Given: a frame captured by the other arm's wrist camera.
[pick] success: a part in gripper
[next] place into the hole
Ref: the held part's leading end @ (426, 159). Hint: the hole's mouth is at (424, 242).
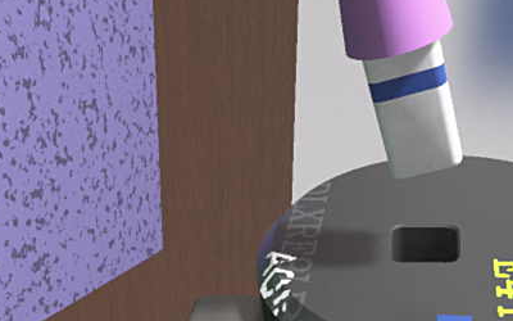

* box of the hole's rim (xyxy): [389, 224, 458, 261]
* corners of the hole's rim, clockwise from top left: (392, 224), (457, 225), (458, 261), (389, 260)
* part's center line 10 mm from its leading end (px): (402, 56)
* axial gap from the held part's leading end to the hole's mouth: 10.7 mm
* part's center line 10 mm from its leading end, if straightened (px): (428, 55)
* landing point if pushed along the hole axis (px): (424, 251)
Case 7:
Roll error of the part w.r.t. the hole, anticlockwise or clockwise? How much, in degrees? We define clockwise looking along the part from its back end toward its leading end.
anticlockwise, 4.0 deg
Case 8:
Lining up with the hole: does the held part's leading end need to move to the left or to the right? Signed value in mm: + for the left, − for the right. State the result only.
0.0
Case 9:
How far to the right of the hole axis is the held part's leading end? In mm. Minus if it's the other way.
0.0
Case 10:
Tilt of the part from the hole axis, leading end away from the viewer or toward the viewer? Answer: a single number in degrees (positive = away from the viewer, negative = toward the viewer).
-3.5
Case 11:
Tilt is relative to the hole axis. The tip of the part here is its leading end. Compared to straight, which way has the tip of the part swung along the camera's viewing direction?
Toward the camera
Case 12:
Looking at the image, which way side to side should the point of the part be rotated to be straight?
Left
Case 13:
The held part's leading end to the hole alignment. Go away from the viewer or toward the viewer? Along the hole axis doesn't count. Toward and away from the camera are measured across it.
away
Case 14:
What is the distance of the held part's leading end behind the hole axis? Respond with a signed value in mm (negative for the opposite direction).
-1.8
